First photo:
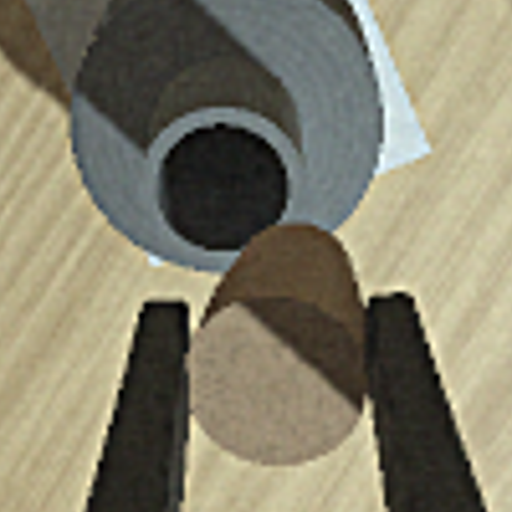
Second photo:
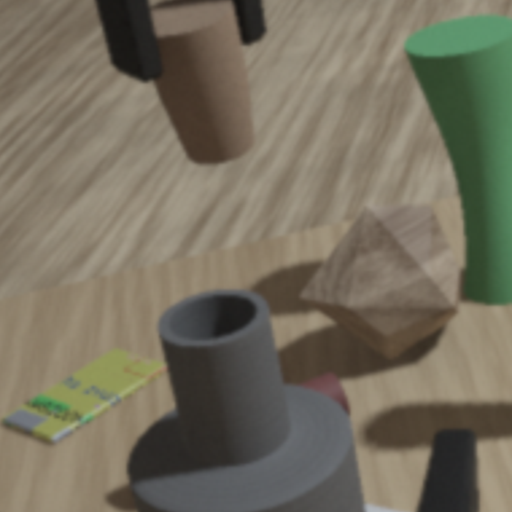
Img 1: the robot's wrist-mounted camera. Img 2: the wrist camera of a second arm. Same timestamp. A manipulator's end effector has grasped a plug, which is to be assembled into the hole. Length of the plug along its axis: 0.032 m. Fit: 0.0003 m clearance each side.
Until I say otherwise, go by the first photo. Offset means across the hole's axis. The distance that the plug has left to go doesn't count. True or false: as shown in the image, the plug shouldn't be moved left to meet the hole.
False
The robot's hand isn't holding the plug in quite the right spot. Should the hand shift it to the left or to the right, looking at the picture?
It should shift it to the left.
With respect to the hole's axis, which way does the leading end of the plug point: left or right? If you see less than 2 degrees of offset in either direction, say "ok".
Right
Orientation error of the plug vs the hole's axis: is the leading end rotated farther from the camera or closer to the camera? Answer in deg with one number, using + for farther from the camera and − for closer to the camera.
-1.2
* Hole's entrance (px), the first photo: [222, 188]
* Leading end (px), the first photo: [295, 276]
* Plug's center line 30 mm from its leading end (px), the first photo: [276, 375]
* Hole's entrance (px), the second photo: [213, 316]
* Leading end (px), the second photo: [220, 147]
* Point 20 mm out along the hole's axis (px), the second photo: [196, 239]
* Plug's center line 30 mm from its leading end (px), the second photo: [185, 21]
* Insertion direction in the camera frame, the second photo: [0.08, 0.87, 0.48]
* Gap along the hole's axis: 38.4 mm
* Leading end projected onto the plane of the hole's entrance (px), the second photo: [250, 299]
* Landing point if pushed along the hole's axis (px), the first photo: [290, 187]
